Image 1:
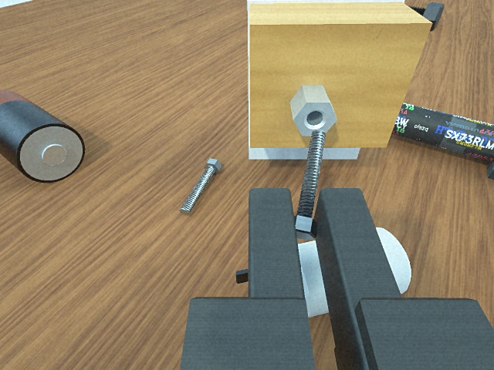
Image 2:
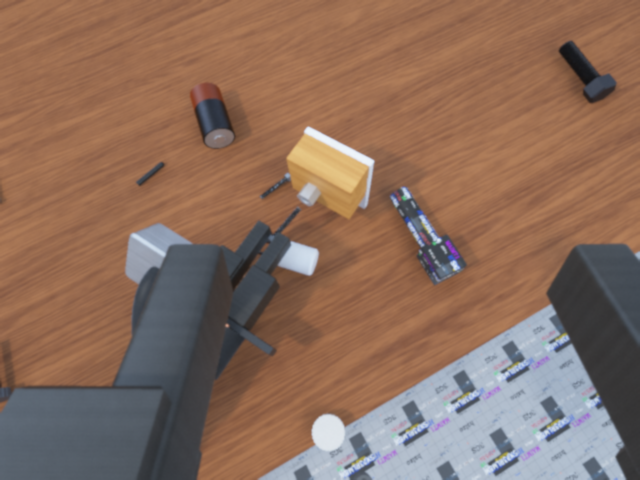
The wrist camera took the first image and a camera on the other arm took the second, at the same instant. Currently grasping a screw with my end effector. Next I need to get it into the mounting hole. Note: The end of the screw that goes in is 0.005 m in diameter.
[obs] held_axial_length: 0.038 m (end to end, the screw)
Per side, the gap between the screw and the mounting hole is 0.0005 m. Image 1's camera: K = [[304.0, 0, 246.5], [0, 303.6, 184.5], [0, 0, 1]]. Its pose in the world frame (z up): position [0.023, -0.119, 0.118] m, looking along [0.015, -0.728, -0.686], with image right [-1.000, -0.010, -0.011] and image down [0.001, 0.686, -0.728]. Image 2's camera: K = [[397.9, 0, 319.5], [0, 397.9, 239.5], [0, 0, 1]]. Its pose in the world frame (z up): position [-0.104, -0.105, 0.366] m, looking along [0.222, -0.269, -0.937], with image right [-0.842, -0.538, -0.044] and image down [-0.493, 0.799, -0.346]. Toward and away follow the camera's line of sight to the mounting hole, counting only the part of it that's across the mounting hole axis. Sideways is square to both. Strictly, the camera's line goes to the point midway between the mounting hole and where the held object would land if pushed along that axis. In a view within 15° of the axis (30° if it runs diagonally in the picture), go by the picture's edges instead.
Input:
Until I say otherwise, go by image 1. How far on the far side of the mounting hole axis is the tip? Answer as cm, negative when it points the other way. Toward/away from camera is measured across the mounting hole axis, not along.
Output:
0.03
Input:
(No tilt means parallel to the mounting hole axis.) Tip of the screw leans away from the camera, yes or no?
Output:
No
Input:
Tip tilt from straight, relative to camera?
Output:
16° toward the camera.
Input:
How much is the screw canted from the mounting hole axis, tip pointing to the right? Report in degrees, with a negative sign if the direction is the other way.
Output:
21
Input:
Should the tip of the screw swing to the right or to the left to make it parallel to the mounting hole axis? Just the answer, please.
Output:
Left
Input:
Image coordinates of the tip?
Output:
[318, 133]
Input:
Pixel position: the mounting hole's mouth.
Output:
[315, 119]
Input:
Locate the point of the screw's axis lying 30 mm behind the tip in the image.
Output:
[304, 212]
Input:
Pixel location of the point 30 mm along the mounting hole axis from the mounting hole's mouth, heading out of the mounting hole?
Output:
[330, 173]
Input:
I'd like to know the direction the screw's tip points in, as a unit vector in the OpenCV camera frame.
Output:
[0.24, -0.88, 0.40]
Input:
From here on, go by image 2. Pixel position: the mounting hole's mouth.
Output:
[304, 200]
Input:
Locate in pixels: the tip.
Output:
[299, 208]
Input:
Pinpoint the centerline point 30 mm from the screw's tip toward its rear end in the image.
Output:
[276, 234]
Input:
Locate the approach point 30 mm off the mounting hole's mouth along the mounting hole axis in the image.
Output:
[285, 228]
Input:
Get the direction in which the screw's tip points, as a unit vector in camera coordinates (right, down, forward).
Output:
[0.67, -0.73, -0.15]
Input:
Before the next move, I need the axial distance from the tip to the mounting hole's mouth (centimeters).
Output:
0.82 cm
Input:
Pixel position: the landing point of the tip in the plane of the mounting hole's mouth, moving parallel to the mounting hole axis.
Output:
[304, 200]
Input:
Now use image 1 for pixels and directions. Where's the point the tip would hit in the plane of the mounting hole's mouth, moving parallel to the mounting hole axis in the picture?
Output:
[315, 120]
